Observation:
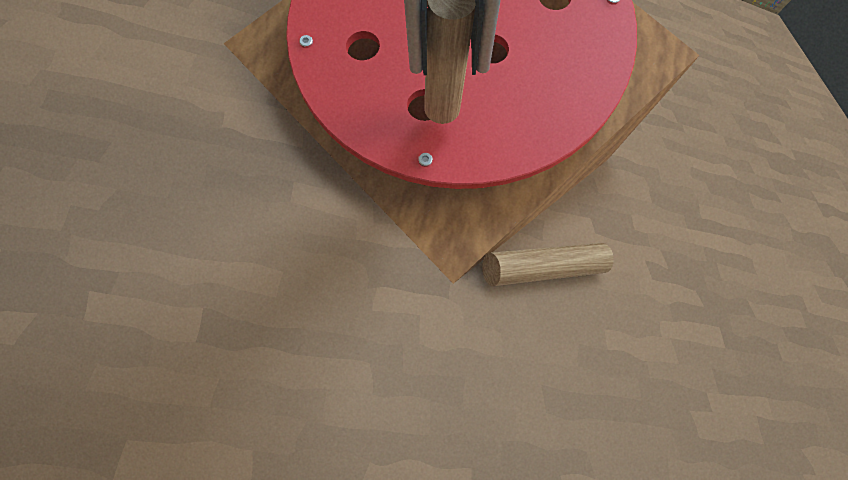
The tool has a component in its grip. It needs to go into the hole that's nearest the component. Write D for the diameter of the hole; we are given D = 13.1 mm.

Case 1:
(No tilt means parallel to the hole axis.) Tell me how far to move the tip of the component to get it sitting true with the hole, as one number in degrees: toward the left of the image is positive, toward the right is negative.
-2°
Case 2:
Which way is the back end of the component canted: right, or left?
It's canted right.
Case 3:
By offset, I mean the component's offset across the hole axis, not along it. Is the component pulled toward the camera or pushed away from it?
pulled
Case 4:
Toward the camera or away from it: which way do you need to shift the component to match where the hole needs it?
Away
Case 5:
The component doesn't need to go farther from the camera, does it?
Yes, it does.
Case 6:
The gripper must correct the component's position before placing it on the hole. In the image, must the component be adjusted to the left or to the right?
To the left
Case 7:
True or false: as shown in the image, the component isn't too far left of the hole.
True
